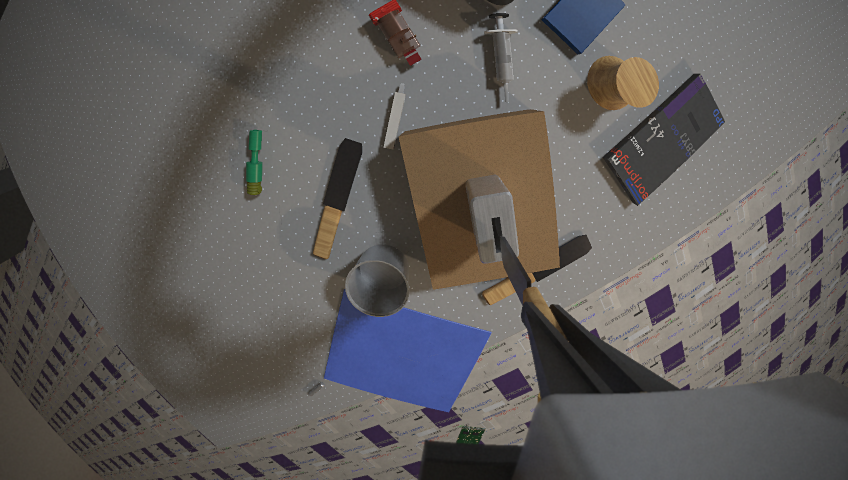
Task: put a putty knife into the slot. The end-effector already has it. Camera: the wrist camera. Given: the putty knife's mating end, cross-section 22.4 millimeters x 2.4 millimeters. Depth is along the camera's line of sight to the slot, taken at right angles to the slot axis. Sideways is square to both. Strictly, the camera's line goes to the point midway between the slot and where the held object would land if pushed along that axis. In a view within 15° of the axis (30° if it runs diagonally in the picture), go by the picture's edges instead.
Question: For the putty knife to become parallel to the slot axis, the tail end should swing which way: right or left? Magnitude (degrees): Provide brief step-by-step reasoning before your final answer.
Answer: Tip at (501, 247)
50 mm back along its center line: (520, 282)
If it were straight, that would be at (514, 283)
The difference has a component of 5.8 px right
At about 1.8 px/mm, that's 5.8 / 1.8 = 3.2 mm
Its tail end leans asin(3.2 / 50) = 4° that way, so its tip points left
So: Left, 4°
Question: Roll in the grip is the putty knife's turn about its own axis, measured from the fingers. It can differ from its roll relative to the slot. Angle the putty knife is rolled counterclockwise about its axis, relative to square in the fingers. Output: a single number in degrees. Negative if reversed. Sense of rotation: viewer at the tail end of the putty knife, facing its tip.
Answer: 17
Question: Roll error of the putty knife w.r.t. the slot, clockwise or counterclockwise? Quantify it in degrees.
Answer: Clockwise, 2°
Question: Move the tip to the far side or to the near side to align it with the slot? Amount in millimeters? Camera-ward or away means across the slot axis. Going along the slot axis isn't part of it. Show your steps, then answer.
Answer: Tip at (501, 247), slot at (498, 235)
Gap along the axis ≈ 5.9 mm
Pushed straight in, it lands at (500, 244)
Its miss has a component of 9.3 px to the far side
Scale that way ≈ 1.34 px/mm
Offset = 9.3 / 1.34 = 6.9 mm
So: Near side, 6.9 mm
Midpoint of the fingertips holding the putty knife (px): (538, 310)
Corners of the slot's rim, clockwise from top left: (491, 218), (499, 216), (504, 251), (496, 253)
